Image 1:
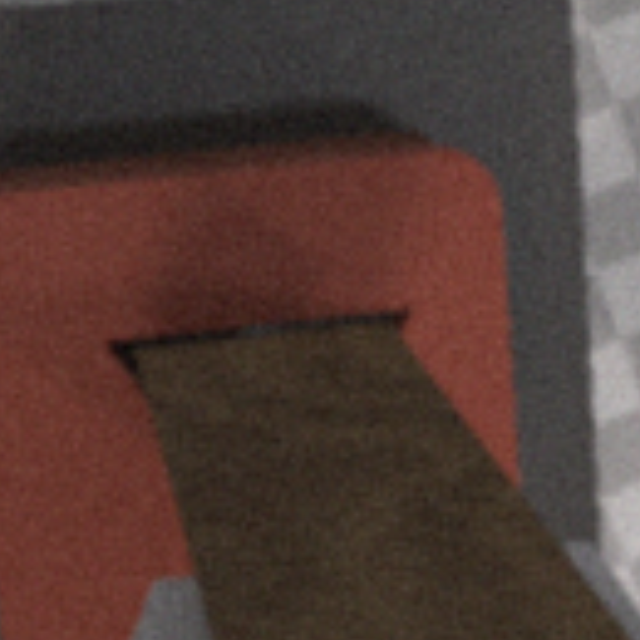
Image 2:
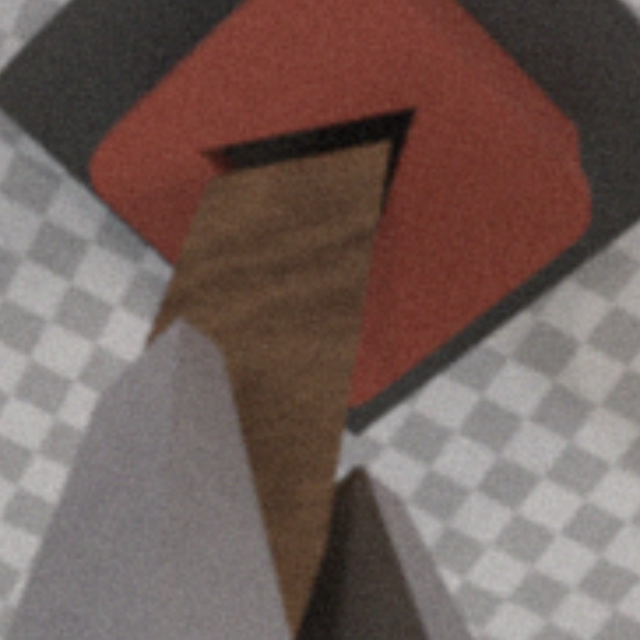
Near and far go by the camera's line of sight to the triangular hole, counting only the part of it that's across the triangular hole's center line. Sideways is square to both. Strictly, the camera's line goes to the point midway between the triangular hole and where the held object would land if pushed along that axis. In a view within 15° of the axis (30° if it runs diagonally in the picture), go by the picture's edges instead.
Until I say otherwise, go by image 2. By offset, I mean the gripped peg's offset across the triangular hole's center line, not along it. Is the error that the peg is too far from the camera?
Yes

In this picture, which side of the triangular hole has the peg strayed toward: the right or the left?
It has strayed toward the left.
